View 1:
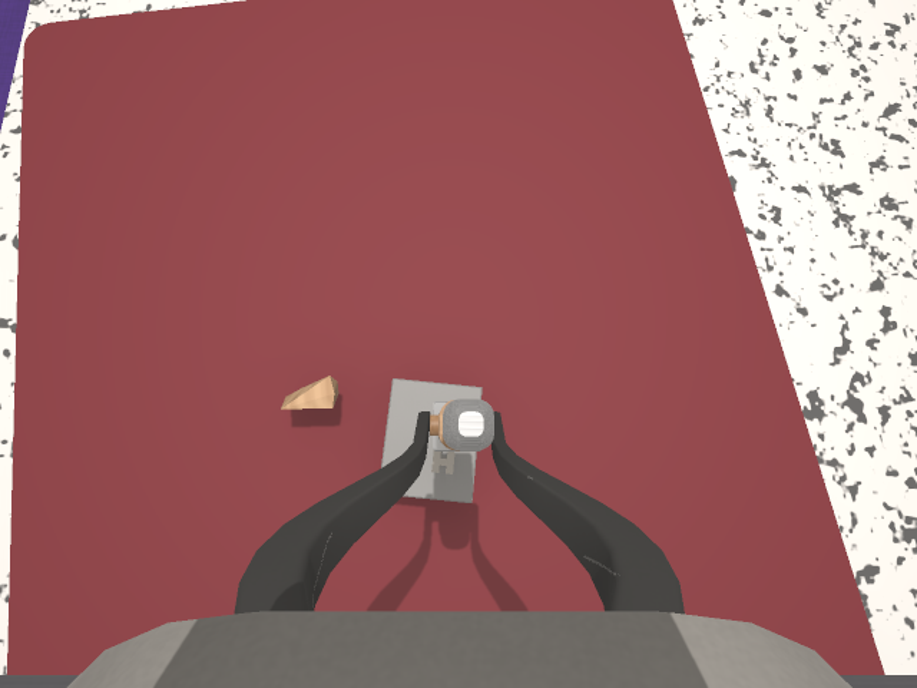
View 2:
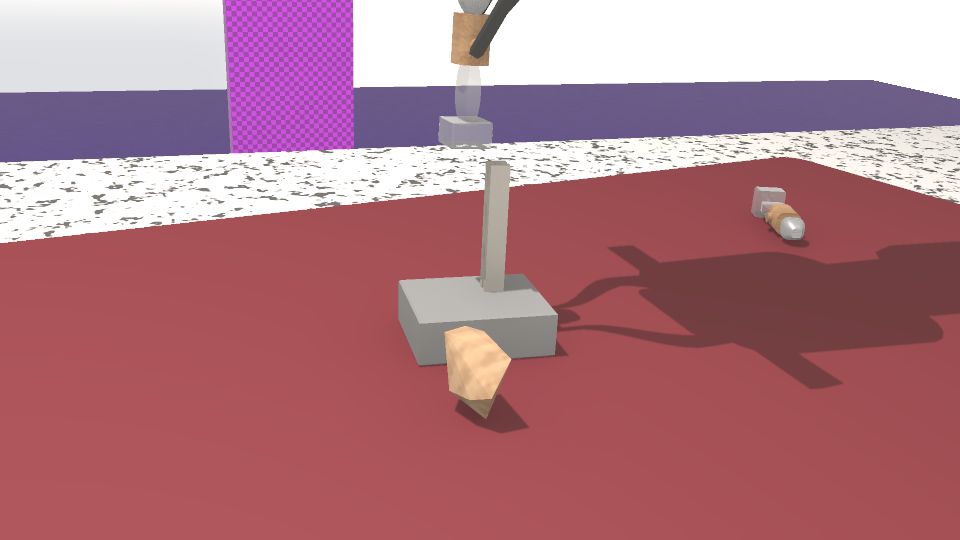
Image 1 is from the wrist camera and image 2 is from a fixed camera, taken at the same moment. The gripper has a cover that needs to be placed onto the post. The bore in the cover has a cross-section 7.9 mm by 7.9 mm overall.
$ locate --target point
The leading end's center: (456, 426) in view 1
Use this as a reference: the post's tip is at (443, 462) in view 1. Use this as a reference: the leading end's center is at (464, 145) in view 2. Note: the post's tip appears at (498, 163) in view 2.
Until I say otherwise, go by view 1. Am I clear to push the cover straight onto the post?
Not yet. Tilt the cover's back end 2 deg toward the top of the picture, pivoting on its leading end. Twist it 6 deg clockwise, as seen from its back end. Shift the cover 4.4 mm left and 12.0 mm toward the bottom of the picture. Then slide it straight on.
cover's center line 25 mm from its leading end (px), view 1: (460, 425)
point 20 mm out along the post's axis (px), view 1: (442, 463)
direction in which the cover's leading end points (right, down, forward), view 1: [-0.06, 0.18, 0.98]
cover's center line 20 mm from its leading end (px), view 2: (467, 90)
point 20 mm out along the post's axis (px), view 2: (500, 109)
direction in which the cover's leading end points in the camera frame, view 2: [-0.07, 0.95, 0.31]
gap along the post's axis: 6.2 mm
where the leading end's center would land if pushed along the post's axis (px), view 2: (463, 161)
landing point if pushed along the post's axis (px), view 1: (455, 427)
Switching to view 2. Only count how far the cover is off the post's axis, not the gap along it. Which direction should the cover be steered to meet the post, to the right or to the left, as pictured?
It should be steered to the right.
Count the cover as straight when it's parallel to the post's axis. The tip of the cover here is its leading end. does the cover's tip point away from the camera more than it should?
no
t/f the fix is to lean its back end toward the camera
true
